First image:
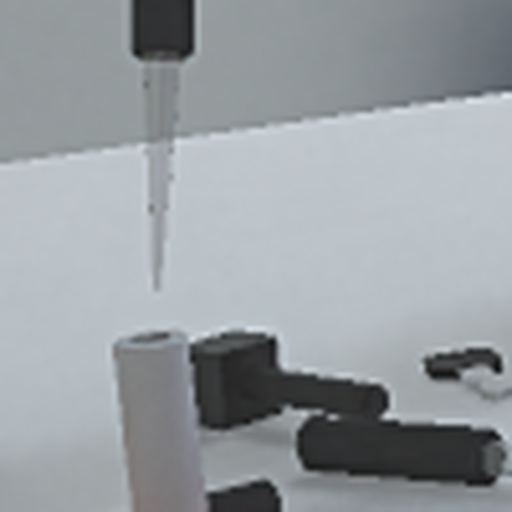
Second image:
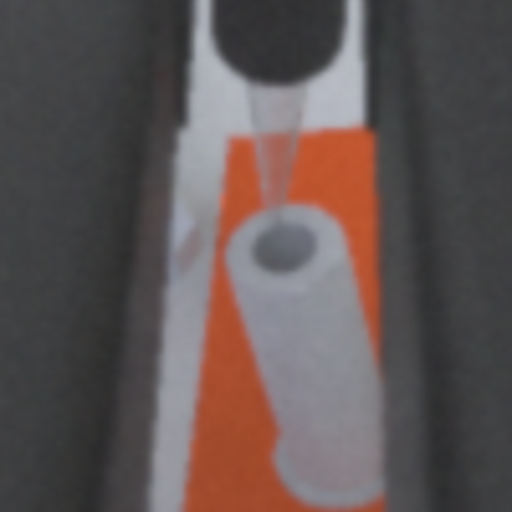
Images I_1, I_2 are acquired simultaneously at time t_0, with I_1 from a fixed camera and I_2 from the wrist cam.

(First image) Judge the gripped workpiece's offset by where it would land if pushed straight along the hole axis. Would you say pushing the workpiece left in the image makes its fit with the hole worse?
No
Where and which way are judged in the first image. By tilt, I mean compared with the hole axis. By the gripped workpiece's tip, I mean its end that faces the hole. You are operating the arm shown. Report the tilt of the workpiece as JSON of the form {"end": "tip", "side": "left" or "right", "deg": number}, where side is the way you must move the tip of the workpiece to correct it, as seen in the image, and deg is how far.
{"end": "tip", "side": "right", "deg": 7.8}
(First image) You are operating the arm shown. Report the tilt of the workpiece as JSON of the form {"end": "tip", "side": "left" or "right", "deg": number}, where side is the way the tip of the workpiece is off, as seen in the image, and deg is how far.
{"end": "tip", "side": "left", "deg": 7.8}
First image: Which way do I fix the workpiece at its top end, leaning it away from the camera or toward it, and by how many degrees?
Toward the camera, 18.8°
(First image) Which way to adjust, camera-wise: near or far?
Near.
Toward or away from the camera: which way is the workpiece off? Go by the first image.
Away from the camera
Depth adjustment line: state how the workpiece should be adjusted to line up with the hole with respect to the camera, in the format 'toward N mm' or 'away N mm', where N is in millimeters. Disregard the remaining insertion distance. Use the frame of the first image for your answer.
toward 2.3 mm
